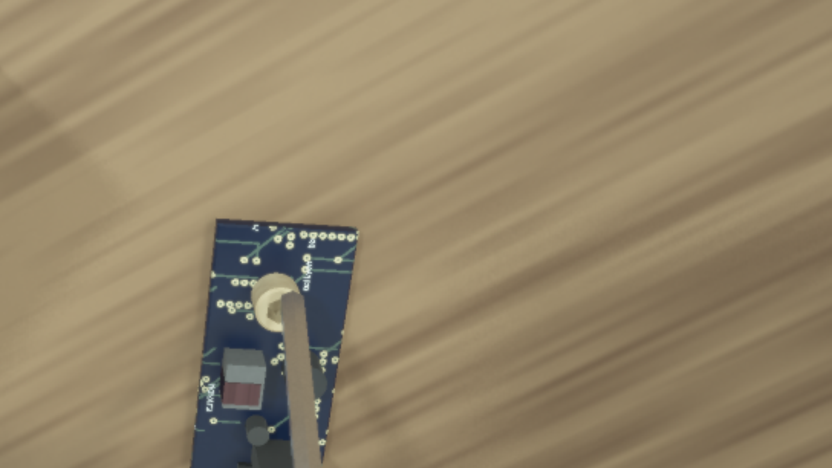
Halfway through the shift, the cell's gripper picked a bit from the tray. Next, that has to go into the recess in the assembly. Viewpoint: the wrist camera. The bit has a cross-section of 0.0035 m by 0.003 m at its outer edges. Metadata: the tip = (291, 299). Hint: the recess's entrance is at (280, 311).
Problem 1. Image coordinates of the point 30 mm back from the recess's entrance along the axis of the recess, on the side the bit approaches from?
(318, 431)

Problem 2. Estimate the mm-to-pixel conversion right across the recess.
7.3

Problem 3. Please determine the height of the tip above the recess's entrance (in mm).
1.5 mm

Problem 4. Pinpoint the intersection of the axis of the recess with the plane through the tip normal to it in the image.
(281, 316)

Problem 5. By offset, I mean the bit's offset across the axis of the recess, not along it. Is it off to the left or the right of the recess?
right

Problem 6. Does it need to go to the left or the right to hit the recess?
left

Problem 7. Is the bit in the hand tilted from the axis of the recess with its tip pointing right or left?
right

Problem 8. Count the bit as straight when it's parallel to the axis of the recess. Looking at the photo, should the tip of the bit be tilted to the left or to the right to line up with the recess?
To the left.

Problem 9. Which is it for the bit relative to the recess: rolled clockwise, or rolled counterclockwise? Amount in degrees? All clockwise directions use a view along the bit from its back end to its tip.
counterclockwise, 3.8°

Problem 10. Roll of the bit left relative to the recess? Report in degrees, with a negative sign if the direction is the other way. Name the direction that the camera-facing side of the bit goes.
3.8

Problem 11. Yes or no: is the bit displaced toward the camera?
Yes

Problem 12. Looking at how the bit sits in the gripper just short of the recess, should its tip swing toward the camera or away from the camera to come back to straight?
Its tip should swing 11.6° away from the camera.

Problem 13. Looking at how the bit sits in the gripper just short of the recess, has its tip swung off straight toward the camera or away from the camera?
Its tip has swung 11.6° toward the camera.
